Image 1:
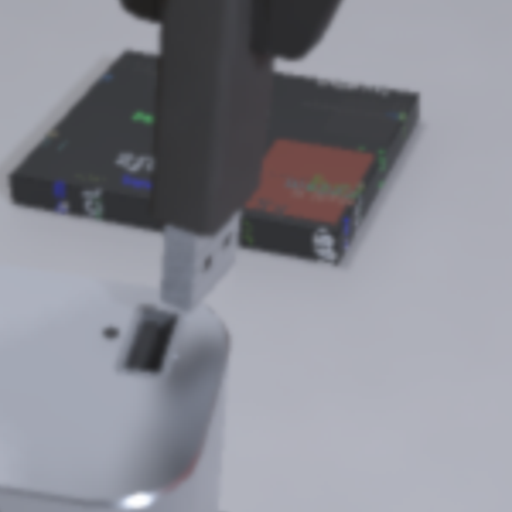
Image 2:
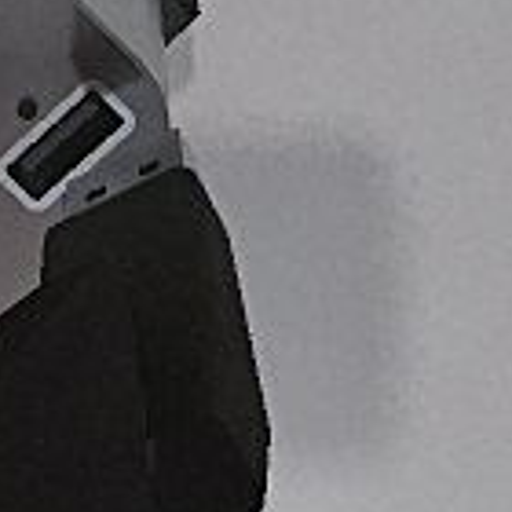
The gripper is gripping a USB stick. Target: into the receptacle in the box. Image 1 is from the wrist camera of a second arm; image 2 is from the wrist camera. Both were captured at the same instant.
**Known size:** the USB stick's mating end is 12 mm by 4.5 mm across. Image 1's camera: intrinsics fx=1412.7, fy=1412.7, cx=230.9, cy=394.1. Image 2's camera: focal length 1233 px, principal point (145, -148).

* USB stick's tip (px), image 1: (197, 283)
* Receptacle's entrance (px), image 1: (151, 340)
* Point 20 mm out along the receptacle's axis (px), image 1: (154, 206)
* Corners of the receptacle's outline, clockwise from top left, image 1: (143, 308), (180, 313), (160, 374), (121, 368)
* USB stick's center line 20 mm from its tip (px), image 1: (210, 144)
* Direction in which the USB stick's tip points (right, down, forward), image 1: [-0.09, 0.75, 0.66]
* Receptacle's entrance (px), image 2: (64, 145)
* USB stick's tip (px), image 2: (132, 173)
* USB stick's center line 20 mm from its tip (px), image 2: (139, 287)
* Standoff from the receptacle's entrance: 6 mm
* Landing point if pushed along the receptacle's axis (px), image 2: (132, 146)
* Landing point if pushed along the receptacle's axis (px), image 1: (195, 322)

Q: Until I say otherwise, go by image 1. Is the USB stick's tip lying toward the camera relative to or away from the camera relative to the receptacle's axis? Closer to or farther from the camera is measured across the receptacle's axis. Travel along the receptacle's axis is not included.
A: Away

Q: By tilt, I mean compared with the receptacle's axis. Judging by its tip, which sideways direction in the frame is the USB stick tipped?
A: Left

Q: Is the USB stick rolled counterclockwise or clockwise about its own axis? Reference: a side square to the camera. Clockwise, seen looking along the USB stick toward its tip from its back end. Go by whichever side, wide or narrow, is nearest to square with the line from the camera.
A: Clockwise

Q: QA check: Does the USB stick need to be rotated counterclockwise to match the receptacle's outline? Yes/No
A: Yes
